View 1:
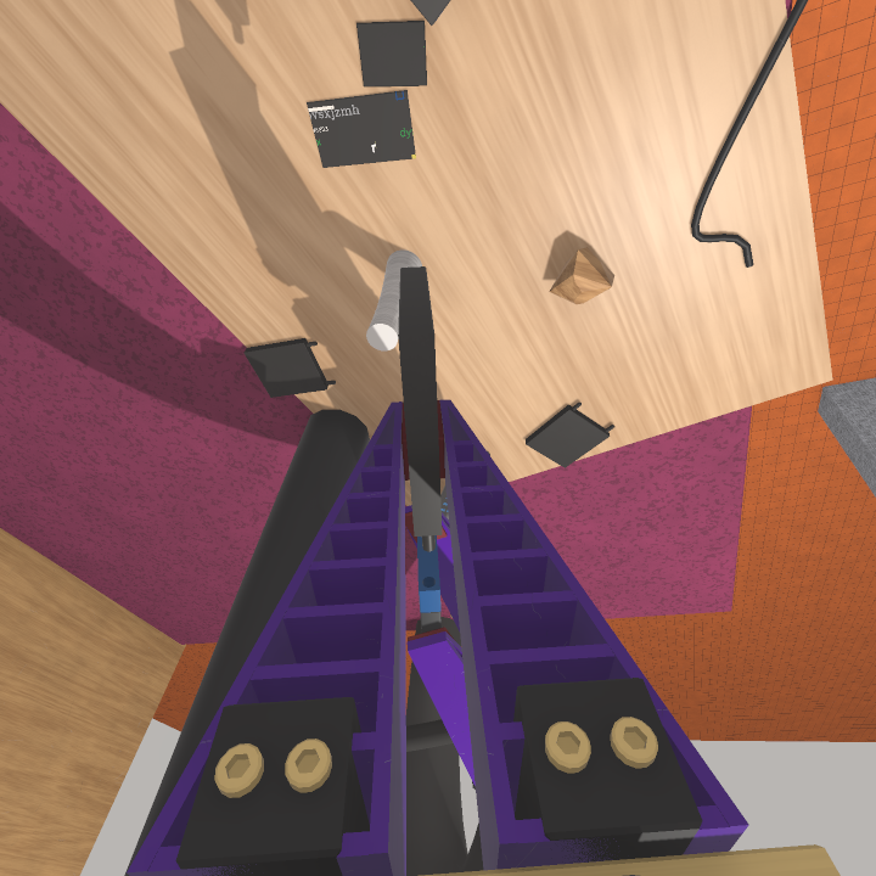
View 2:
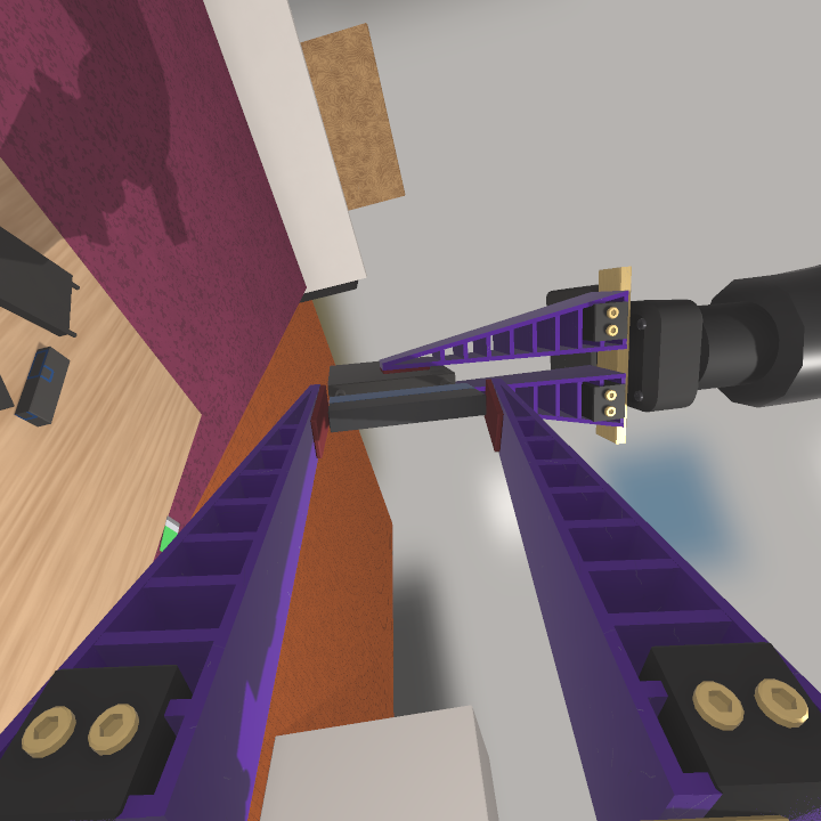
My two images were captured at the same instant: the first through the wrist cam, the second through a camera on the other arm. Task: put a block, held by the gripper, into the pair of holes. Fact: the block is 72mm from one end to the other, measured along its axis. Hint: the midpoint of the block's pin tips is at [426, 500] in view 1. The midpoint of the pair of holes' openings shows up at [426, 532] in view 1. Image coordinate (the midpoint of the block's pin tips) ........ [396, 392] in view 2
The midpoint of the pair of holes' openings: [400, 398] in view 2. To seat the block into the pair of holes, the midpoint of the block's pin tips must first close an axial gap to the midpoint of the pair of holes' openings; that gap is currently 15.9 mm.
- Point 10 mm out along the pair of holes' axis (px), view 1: [425, 512]
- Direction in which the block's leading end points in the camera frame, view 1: [0.03, 0.83, 0.55]
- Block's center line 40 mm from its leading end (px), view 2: [386, 377]
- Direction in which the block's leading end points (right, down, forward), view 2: [0.15, 0.23, -0.96]
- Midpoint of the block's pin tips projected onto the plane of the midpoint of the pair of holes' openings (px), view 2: [401, 400]
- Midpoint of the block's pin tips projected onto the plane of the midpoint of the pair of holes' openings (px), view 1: [428, 533]
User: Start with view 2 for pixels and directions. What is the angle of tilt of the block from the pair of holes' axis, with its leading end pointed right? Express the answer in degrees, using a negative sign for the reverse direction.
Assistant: 0
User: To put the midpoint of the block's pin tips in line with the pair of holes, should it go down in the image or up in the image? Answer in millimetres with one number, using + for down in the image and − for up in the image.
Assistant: -0.6
